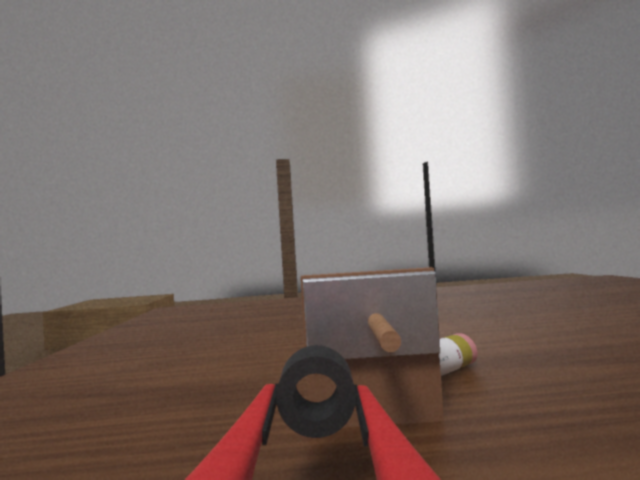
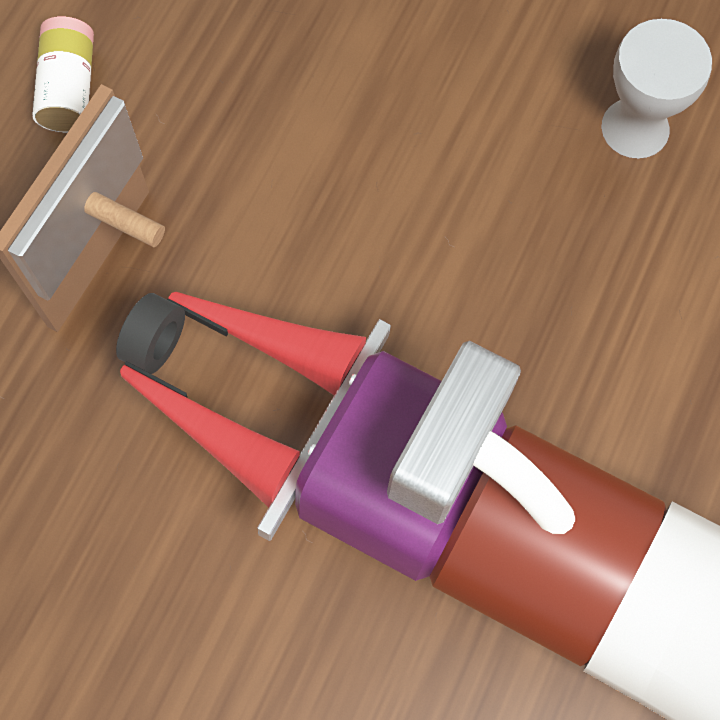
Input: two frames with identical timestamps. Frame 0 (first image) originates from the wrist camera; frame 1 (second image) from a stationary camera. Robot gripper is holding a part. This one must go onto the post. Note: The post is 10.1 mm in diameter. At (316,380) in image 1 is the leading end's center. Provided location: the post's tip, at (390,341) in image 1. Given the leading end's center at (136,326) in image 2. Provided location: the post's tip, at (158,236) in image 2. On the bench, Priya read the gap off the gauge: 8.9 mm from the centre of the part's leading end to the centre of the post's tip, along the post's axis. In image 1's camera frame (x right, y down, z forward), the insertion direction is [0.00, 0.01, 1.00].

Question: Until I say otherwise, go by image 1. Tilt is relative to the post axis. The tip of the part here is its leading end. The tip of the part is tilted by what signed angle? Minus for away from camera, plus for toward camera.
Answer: -2°

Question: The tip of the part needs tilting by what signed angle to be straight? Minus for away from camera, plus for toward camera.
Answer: +2°

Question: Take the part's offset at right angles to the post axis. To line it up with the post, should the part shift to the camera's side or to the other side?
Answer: the camera's side

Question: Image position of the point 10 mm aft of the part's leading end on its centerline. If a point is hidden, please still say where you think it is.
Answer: (316,392)

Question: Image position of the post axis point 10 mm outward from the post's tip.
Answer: (396,349)

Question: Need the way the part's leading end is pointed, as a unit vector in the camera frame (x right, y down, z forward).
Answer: [-0.01, 0.04, 1.00]

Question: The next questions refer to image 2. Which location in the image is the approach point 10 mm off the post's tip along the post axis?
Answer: (178,246)

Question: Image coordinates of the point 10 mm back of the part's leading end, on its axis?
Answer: (156,336)

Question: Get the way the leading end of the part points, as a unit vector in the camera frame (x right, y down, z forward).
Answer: [-0.88, -0.44, 0.17]

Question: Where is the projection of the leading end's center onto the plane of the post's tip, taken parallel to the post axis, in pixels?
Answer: (119,317)

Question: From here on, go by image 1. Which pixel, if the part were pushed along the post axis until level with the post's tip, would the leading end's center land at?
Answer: (316,371)
